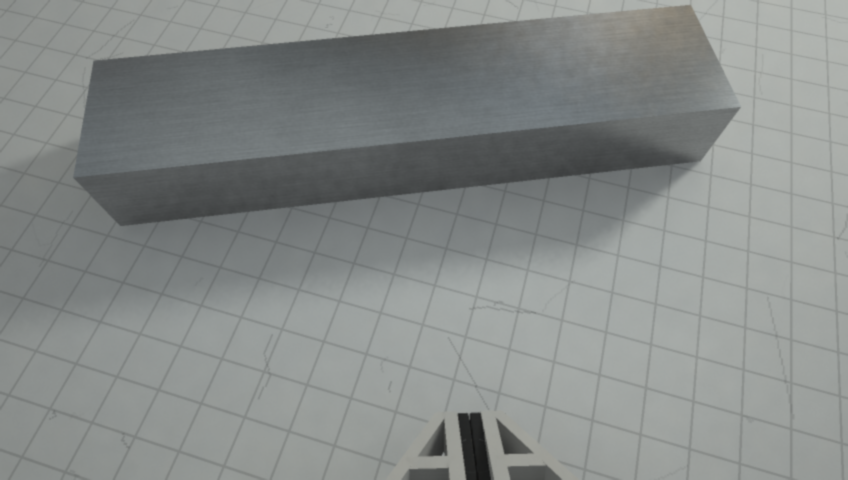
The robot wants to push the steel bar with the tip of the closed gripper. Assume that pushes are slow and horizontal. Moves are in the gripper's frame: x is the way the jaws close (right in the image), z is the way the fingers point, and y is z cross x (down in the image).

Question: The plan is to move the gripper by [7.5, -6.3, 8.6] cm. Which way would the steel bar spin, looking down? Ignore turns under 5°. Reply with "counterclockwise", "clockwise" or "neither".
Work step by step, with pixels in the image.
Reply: The push goes from [468, 426] to [705, 39].
In the image, it goes mostly up.
The center of mass is at [411, 113]. Projected to the push's height, it's at [411, 107].
The push's line passes right of the center of mass.
Pushing up, right of the center of mass, turns it counterclockwise.
Answer: counterclockwise
